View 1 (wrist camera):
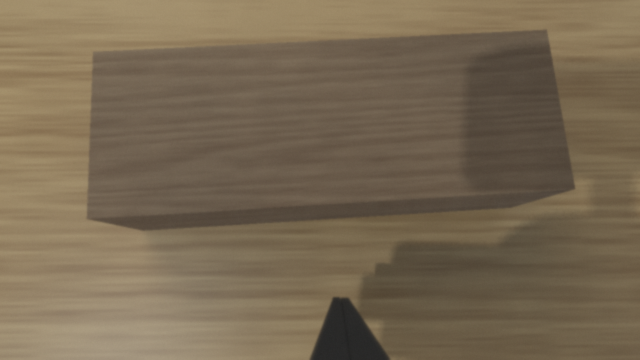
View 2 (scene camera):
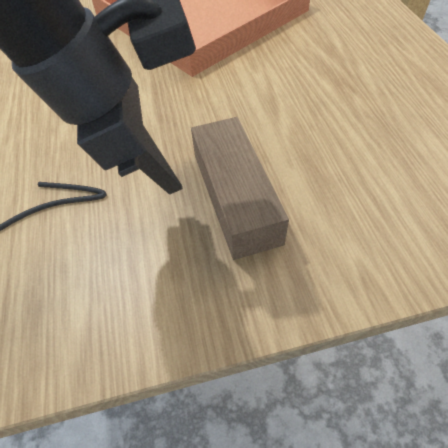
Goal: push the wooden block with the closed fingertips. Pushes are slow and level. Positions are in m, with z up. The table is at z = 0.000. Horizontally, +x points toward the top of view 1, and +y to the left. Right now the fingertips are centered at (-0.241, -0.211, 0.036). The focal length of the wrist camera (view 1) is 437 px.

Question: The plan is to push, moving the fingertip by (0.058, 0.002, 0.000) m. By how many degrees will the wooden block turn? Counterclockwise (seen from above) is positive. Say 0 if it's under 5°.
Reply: 0

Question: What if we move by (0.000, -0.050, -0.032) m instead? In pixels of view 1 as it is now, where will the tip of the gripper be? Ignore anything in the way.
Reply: (457, 309)
